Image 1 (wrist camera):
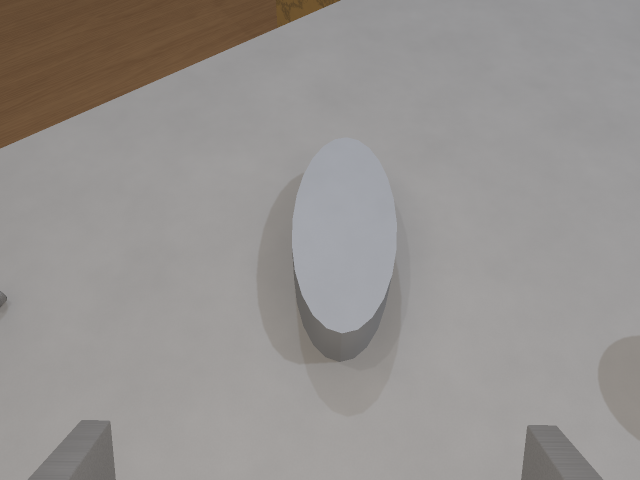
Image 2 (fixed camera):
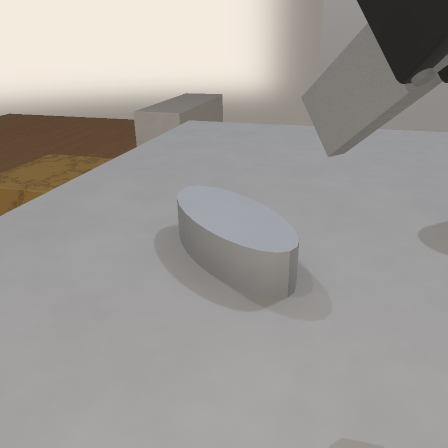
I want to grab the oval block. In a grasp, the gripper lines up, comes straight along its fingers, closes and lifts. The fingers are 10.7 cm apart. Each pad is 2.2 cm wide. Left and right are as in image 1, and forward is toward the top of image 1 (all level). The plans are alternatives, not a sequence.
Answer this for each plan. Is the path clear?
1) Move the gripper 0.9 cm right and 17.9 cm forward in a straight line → Yes.
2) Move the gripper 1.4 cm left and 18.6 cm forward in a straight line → Yes.
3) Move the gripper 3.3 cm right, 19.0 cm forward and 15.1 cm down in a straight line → No.
